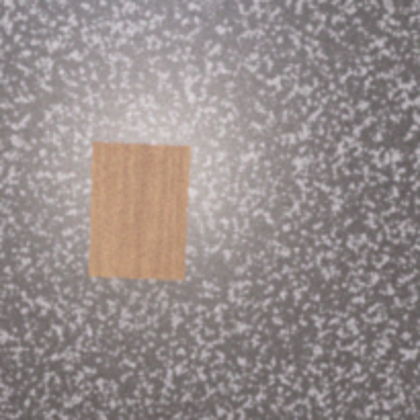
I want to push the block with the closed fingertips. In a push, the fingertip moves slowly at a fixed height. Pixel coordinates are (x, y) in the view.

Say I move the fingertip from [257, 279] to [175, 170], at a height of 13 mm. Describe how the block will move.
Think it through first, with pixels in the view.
In the view, it goes mostly up.
The center of mass is at [139, 210].
The push's line passes right of the center of mass.
Pushing up, right of the center of mass, turns it counterclockwise.
Answer: It slides, and turns counterclockwise by about 25° (seen from above).
